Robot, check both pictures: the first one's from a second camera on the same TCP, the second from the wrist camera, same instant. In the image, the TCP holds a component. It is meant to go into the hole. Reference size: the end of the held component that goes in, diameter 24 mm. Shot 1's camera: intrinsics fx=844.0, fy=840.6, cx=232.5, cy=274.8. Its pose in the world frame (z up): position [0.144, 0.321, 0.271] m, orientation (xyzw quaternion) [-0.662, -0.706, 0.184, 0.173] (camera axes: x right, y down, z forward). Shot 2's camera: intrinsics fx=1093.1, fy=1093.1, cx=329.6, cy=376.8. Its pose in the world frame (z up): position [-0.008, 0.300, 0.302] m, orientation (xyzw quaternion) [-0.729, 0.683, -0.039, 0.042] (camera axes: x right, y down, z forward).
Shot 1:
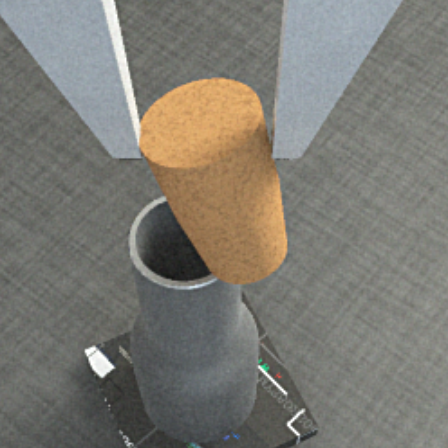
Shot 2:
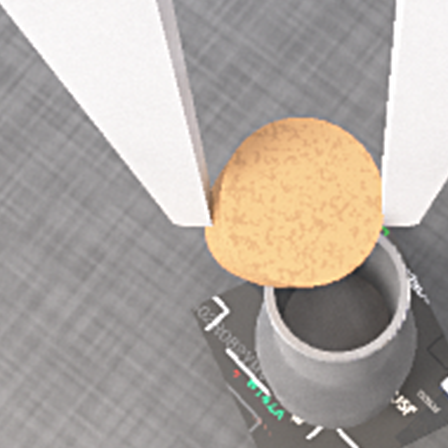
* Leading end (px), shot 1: (246, 250)
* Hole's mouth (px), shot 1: (184, 238)
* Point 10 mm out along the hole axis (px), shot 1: (182, 216)
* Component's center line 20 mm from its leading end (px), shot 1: (225, 193)
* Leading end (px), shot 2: (256, 227)
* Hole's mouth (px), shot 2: (337, 289)
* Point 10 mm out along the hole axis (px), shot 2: (337, 279)
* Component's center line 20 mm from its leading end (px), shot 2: (276, 216)
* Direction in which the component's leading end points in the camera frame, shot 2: [-0.24, -0.04, 0.97]
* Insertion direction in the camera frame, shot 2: [0.00, 0.11, 0.99]
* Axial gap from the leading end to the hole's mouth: 1.01 cm
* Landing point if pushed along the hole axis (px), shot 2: (259, 240)
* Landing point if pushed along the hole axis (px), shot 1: (245, 271)

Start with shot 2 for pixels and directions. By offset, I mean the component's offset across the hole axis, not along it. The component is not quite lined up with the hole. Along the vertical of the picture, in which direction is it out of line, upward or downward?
Upward

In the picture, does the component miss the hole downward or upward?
It misses upward in the picture.

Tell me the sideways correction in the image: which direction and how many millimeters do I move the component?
Right, 15.3 mm

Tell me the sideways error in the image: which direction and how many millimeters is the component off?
Left, 15.3 mm

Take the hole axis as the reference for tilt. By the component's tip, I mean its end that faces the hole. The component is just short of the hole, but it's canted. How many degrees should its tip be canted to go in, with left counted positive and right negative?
-14°

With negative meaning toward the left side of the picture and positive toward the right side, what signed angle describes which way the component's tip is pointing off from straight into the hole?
-14°

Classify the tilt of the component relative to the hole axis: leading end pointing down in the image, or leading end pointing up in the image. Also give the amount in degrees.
9 degrees up

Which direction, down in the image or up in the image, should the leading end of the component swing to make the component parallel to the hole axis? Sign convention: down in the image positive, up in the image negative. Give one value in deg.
9
